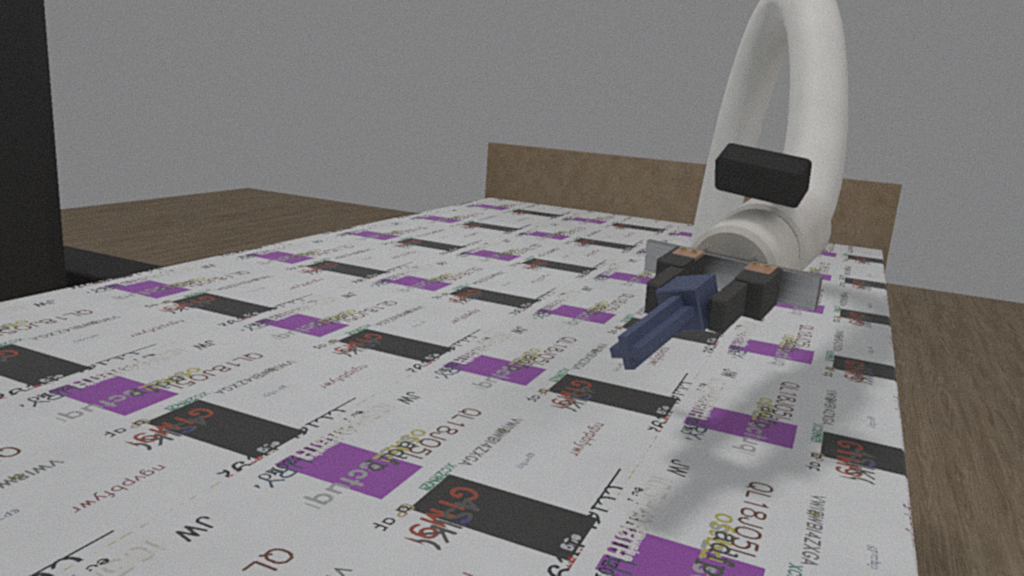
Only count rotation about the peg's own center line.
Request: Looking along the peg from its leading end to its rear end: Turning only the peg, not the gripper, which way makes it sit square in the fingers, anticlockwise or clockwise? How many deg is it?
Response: clockwise, 17°

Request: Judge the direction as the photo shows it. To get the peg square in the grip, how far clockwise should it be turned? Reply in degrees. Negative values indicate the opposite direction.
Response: 17
